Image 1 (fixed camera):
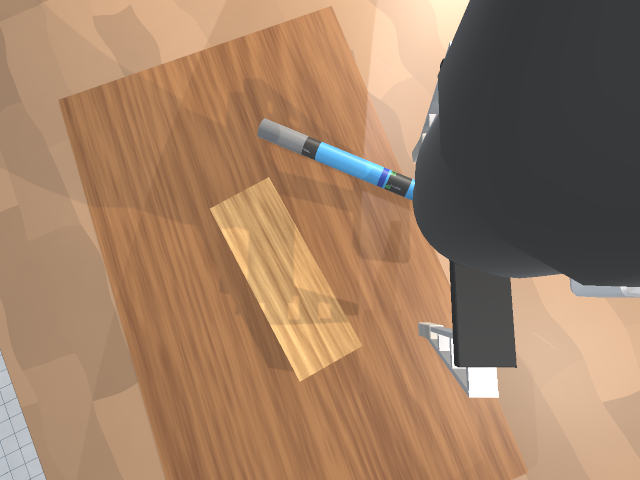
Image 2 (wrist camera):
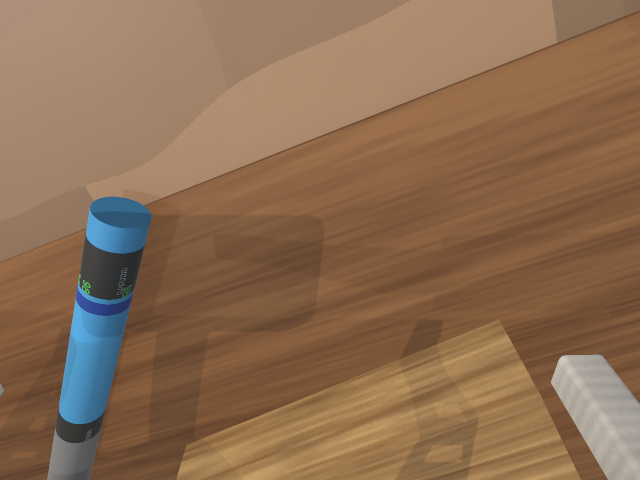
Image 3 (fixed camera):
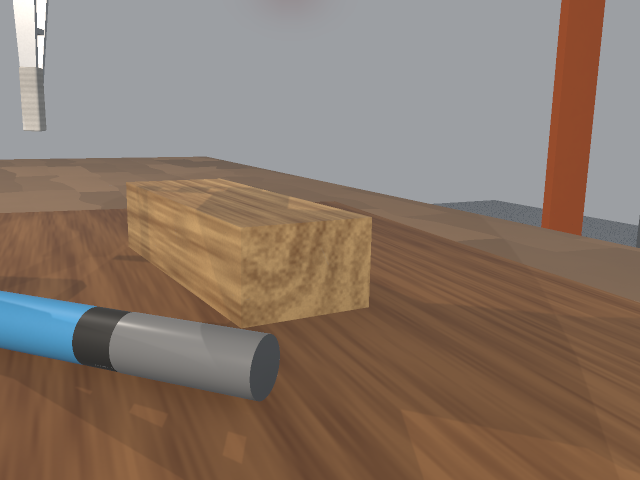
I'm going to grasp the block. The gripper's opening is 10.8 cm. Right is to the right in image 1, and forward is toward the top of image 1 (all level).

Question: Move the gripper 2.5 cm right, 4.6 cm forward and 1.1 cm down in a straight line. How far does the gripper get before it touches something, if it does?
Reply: All the way
